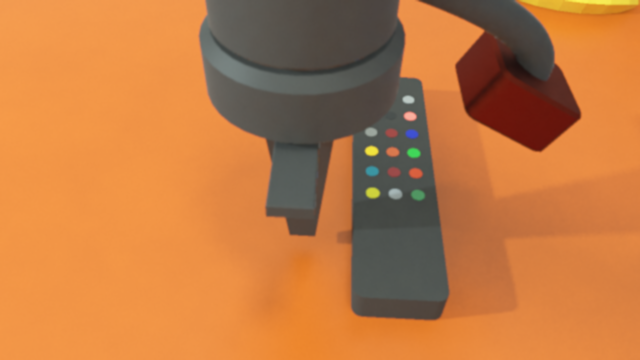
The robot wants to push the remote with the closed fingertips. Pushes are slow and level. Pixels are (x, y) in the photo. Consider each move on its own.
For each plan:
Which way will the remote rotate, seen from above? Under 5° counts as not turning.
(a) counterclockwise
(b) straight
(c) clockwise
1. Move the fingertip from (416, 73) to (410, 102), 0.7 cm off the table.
b
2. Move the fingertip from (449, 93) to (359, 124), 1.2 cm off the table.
a
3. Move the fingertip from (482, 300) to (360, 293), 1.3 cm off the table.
c
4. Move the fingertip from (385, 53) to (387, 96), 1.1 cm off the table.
b
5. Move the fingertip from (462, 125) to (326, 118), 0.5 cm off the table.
a
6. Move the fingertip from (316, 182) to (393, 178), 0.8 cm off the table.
b
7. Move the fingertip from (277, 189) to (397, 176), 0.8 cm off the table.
b
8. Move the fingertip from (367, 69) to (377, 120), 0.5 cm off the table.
b
